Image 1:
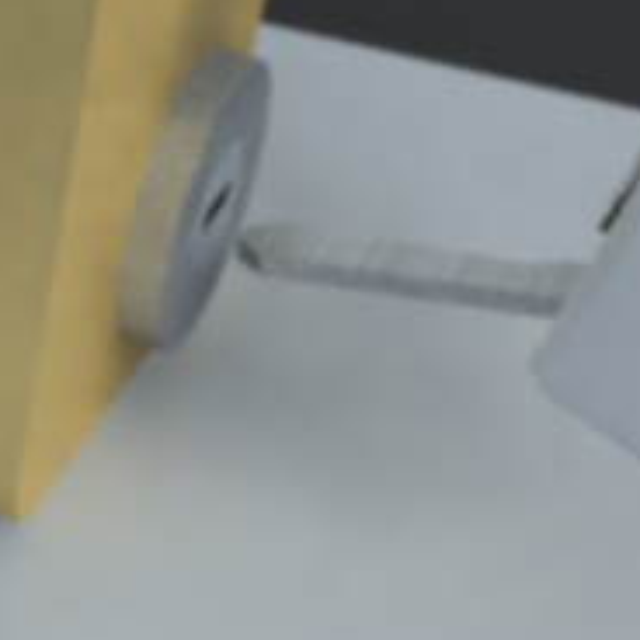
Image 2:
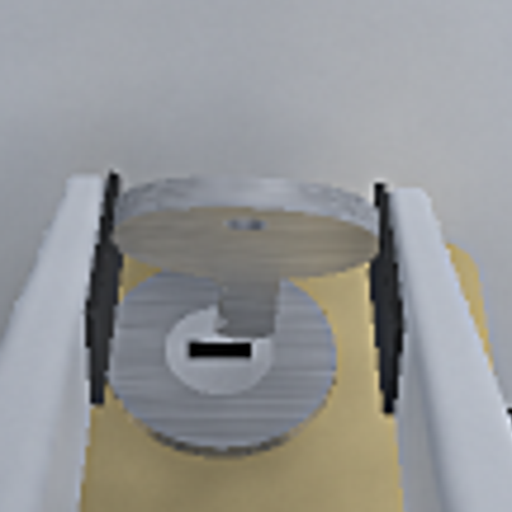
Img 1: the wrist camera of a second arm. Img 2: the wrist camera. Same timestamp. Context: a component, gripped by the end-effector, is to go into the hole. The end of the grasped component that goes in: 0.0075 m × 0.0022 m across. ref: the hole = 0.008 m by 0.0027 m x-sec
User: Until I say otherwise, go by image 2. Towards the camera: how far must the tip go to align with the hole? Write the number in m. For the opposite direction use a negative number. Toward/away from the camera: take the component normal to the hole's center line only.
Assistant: 0.0014
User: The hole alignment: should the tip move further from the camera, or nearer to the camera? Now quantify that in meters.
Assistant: nearer, 0.0014 m
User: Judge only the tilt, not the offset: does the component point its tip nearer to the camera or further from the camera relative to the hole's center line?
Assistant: further
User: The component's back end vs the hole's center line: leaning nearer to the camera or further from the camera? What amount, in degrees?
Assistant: nearer, 11°
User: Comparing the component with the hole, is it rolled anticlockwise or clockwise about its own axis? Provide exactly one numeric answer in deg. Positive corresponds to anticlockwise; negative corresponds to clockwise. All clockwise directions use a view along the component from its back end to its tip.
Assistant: -2
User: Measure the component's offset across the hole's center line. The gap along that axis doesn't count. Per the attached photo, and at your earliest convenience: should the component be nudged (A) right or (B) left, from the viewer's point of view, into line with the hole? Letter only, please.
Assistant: B
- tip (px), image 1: (240, 243)
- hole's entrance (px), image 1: (216, 206)
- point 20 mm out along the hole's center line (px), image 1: (420, 270)
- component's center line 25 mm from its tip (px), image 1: (508, 282)
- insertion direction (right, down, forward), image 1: [-0.89, -0.30, 0.35]
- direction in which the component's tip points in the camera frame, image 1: [-0.88, -0.14, 0.44]
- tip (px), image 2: (242, 331)
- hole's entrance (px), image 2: (219, 351)
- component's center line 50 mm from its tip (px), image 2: (246, 218)
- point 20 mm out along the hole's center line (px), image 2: (218, 288)
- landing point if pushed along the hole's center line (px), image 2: (242, 342)
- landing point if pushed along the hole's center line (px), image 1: (204, 231)
